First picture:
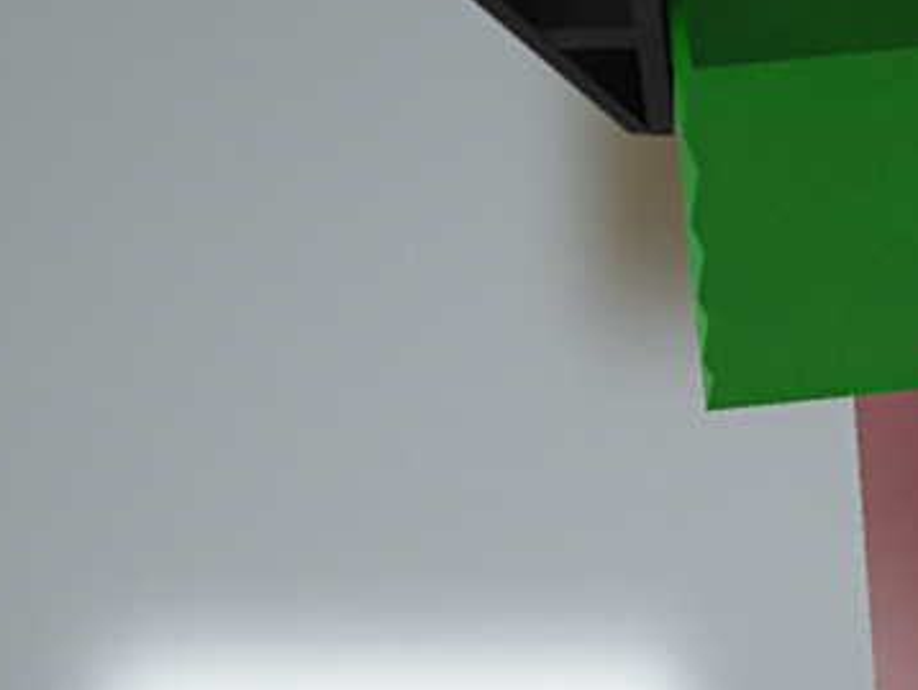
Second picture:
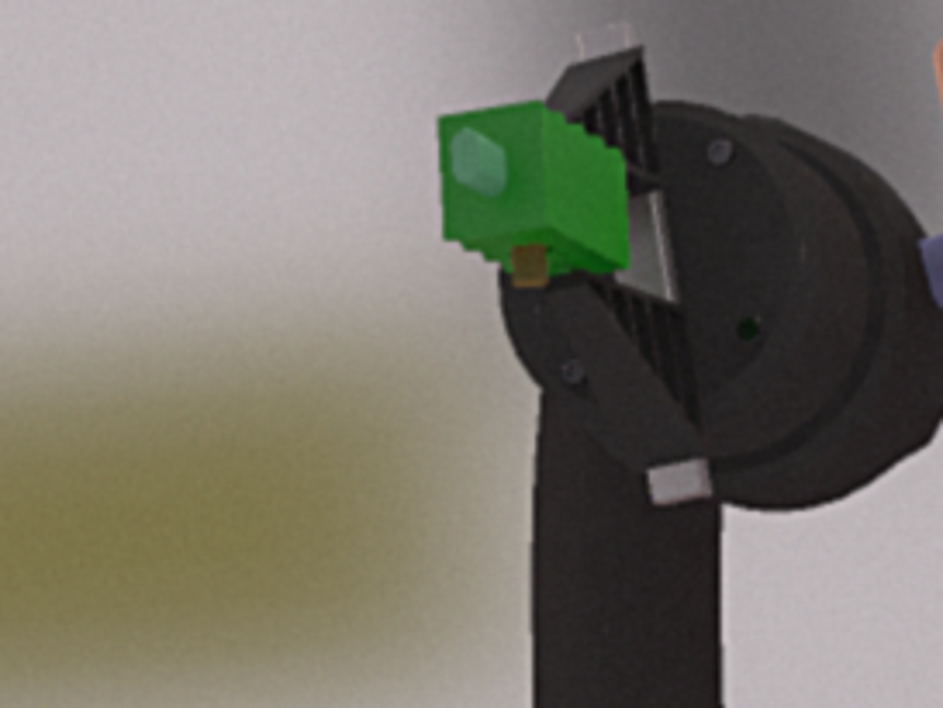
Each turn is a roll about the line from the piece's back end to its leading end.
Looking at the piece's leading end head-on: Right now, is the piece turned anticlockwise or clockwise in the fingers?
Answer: clockwise

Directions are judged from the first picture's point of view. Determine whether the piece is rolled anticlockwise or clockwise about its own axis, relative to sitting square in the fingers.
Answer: anticlockwise

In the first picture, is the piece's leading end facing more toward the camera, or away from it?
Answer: away

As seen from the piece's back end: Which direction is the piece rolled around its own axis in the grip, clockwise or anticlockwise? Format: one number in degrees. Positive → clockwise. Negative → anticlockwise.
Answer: -6
